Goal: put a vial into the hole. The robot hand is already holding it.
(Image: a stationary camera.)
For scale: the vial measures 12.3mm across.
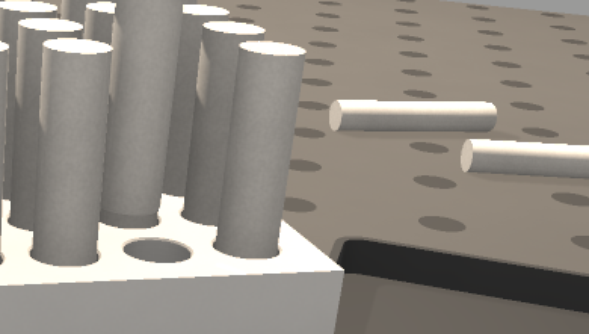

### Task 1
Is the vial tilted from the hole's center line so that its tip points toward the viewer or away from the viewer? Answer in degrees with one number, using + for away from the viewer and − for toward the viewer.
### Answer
-5
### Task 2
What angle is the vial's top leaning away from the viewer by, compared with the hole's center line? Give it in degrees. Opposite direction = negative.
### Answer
5
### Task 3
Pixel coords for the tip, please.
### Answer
(127, 207)
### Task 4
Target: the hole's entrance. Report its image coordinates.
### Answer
(157, 249)
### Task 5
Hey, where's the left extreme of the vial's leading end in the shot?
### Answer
(99, 204)
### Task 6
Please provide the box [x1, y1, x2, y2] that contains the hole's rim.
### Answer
[123, 237, 191, 262]
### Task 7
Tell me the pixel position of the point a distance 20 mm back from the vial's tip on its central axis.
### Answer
(139, 103)
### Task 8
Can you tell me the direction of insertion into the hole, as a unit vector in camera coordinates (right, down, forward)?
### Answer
[-0.07, 0.90, 0.43]
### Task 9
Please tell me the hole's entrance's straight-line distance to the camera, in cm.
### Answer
24.2 cm
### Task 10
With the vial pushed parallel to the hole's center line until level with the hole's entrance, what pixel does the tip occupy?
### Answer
(124, 246)
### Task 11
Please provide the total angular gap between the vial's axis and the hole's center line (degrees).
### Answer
5 degrees
